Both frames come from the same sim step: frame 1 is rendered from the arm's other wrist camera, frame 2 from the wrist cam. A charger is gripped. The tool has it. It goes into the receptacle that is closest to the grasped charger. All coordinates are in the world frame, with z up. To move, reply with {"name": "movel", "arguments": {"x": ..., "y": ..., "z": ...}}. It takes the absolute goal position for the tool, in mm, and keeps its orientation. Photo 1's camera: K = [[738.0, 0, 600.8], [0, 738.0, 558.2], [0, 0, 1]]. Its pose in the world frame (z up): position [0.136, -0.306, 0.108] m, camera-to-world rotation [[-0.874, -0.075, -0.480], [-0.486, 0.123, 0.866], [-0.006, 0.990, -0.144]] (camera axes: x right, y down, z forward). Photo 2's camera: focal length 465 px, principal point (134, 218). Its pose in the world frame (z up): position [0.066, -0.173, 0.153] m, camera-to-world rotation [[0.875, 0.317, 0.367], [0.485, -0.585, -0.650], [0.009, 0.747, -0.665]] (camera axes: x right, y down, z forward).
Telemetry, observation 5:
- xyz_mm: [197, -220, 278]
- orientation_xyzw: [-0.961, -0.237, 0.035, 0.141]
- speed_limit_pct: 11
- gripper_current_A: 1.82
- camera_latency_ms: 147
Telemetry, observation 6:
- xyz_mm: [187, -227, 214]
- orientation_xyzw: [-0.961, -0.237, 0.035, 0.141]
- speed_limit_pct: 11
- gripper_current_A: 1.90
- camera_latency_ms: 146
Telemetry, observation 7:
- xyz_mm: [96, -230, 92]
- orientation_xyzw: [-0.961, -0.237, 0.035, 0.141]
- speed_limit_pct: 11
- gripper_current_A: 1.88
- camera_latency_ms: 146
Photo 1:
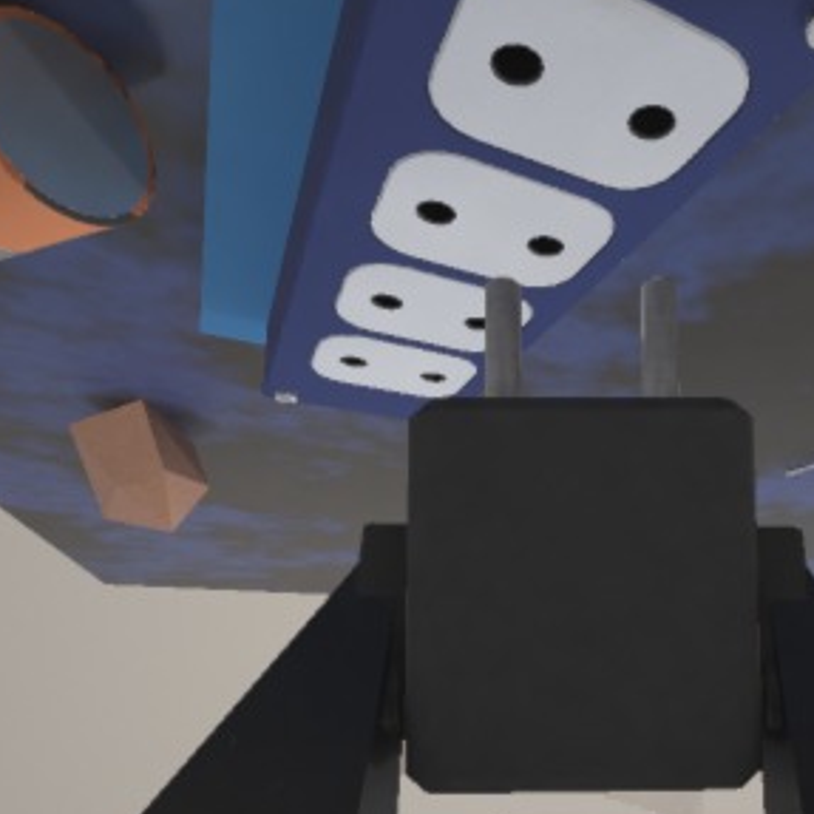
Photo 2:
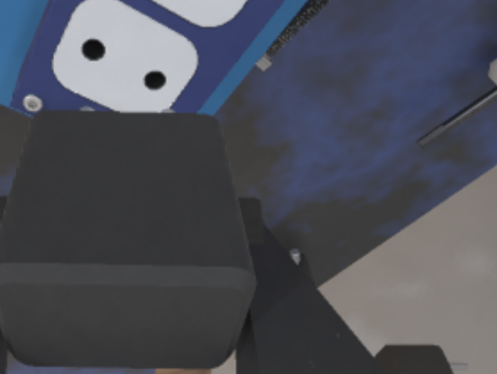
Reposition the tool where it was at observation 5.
{"name": "movel", "arguments": {"x": 197, "y": -220, "z": 278}}

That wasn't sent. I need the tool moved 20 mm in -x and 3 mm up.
{"name": "movel", "arguments": {"x": 76, "y": -230, "z": 95}}

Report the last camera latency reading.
146 ms
